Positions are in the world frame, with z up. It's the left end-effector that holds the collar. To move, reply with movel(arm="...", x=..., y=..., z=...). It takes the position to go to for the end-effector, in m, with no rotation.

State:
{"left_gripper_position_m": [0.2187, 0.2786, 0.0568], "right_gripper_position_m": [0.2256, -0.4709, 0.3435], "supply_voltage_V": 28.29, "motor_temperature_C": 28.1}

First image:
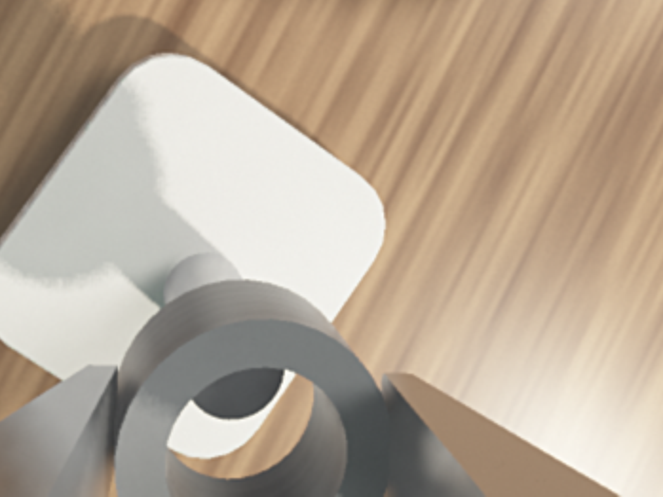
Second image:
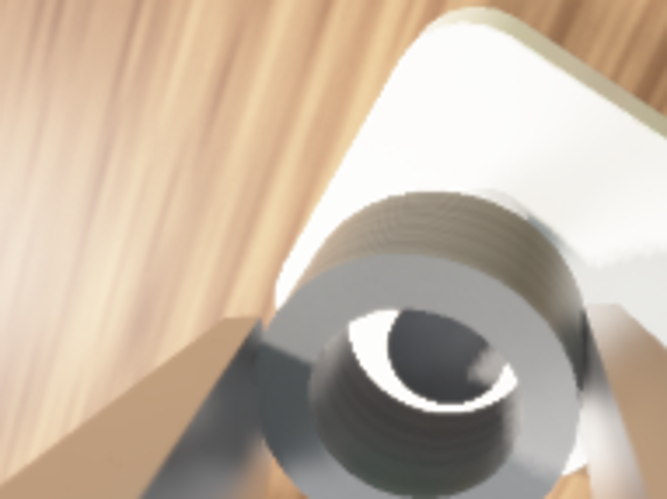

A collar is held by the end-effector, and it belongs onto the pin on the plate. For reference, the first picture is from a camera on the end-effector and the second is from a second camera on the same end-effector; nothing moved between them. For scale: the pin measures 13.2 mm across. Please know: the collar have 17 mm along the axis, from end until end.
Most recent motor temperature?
28.1 C
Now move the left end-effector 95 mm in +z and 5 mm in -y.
movel(arm="left", x=0.2187, y=0.2736, z=0.1518)
